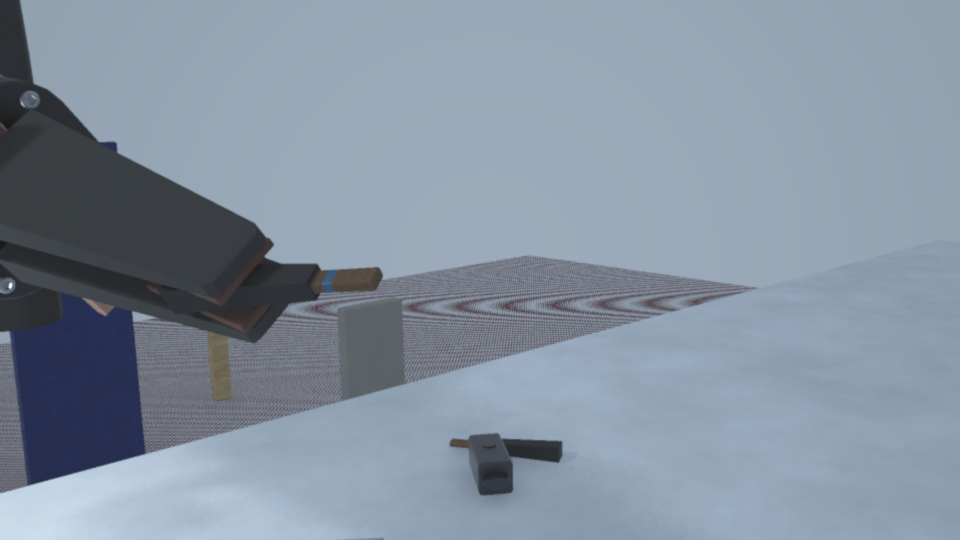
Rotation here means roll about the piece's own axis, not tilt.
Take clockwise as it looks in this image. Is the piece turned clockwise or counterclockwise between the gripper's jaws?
clockwise
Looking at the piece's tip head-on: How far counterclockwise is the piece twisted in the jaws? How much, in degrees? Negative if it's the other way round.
-7
